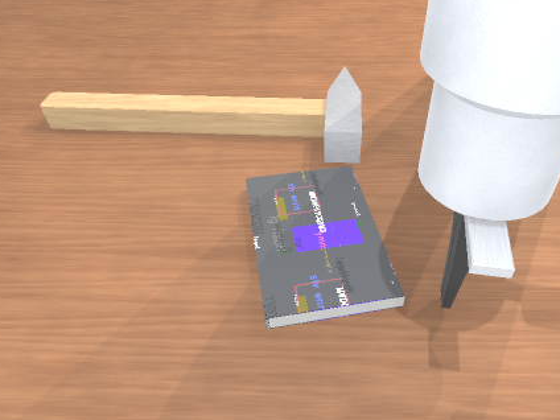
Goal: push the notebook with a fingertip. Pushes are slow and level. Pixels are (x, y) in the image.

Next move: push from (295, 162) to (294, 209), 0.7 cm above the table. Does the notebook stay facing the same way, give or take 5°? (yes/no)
no
